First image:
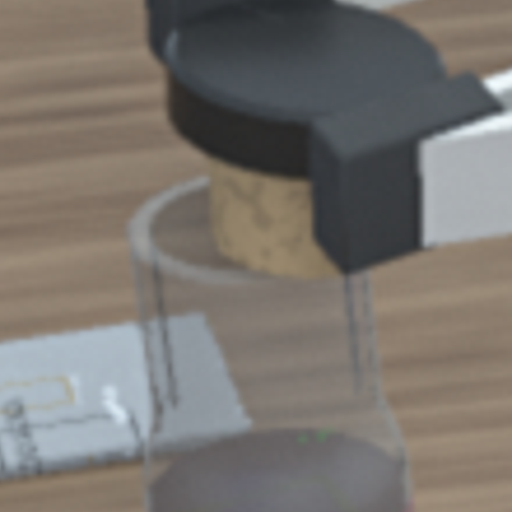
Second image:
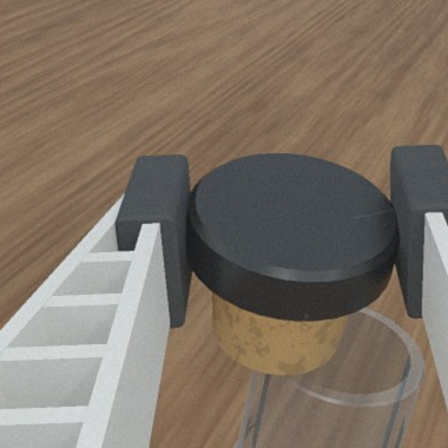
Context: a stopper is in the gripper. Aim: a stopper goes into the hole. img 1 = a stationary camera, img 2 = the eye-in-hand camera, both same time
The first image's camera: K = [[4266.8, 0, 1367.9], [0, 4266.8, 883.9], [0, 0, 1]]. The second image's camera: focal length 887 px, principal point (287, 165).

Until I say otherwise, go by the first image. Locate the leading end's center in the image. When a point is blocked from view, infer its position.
(302, 235)
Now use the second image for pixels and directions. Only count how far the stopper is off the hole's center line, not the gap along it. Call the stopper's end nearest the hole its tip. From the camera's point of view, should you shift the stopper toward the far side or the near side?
The far side
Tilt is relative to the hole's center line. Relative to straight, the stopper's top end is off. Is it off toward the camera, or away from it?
toward
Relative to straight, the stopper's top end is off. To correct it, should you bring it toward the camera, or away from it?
away
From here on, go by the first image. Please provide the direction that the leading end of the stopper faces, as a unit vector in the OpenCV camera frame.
[-0.17, 0.80, 0.57]
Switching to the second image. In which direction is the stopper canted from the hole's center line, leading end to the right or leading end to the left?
Right
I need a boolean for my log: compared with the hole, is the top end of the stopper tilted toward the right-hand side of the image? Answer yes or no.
no
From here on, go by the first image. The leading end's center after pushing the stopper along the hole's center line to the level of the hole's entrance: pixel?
(305, 259)
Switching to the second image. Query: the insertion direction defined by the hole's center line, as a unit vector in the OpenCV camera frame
[-0.18, 0.89, 0.43]
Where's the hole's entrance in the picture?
(342, 346)
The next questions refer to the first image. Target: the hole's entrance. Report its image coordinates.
(246, 223)
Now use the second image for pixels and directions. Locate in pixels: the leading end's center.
(276, 327)
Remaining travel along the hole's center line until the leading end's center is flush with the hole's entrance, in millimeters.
3.1 mm
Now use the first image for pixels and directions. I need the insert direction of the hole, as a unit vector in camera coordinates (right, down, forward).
[-0.05, 0.79, 0.61]
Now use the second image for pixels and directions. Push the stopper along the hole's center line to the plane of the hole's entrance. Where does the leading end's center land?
(273, 343)
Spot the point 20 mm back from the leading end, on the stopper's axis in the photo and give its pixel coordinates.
(293, 225)
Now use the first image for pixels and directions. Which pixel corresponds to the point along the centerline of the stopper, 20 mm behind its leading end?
(306, 79)
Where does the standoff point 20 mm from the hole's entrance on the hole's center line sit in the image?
(227, 70)
